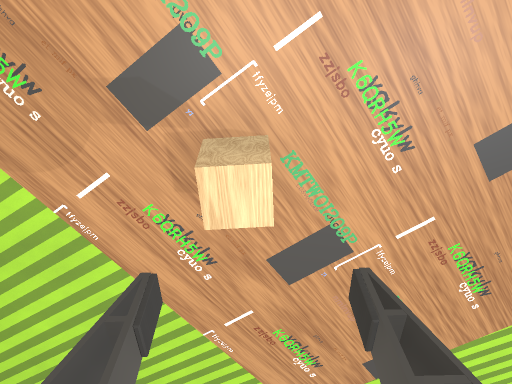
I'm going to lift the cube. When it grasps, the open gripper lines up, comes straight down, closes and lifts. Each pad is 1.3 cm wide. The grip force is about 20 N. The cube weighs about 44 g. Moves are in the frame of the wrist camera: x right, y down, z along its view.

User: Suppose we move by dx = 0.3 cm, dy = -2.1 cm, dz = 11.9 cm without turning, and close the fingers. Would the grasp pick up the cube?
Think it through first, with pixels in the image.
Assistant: Open fingertips: (213, 207) and (306, 205)
Their height above the table: 1.6 cm
Way in: a finger hits the cube at (209, 229).
Answer: No.

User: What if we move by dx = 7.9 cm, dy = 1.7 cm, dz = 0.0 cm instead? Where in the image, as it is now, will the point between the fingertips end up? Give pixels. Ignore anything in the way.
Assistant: (498, 337)

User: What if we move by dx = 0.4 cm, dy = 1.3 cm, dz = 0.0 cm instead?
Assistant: (268, 325)

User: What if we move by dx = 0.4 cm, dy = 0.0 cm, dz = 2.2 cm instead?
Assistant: (265, 270)

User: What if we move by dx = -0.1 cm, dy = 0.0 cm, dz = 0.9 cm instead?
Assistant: (253, 278)

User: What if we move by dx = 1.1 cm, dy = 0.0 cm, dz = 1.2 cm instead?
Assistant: (286, 275)

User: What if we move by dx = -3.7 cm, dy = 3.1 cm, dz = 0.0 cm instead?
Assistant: (141, 379)

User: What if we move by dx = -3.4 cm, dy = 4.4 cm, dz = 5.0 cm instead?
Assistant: (182, 351)
